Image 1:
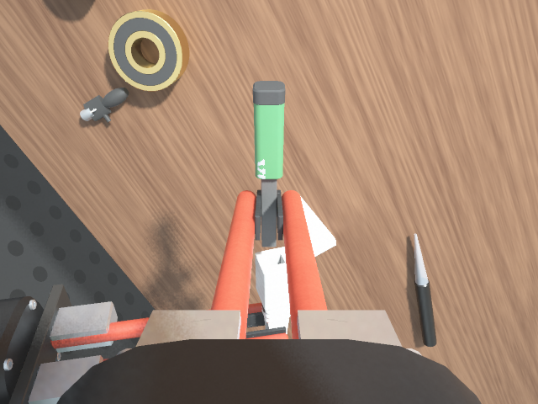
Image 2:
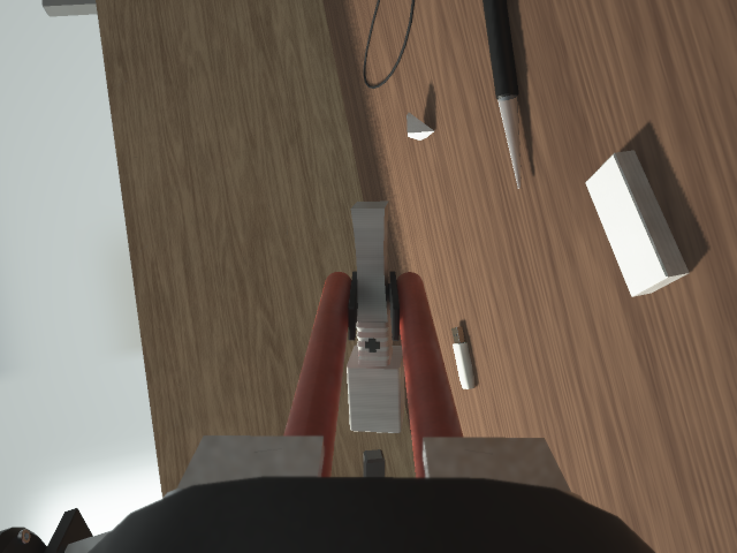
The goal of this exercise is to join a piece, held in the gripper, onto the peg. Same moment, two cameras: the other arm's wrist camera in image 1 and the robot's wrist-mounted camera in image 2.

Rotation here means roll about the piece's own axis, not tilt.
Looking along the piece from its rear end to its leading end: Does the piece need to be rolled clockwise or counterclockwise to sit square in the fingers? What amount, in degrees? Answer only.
counterclockwise, 7.5°
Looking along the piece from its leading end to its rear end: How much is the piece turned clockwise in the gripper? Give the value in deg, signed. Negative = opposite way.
-7.5
